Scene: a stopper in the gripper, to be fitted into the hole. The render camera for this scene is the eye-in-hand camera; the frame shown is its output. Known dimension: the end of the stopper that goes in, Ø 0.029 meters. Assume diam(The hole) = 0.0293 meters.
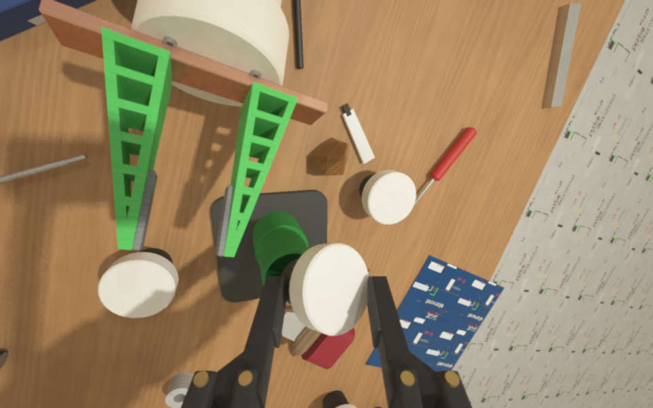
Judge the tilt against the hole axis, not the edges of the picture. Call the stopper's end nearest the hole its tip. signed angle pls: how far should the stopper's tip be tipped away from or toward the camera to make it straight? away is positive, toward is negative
-17°
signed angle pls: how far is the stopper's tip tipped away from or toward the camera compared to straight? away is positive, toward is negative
+17°
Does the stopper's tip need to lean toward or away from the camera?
It needs to lean toward the camera.
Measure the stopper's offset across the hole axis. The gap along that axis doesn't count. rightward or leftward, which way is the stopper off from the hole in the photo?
rightward
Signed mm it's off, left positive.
-3.5 mm
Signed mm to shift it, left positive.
3.5 mm
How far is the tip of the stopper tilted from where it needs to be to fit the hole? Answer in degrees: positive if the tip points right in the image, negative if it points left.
-28°
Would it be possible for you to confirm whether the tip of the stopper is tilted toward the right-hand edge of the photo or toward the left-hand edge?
It is tilted toward the left-hand edge.
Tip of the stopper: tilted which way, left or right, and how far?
28° to the left
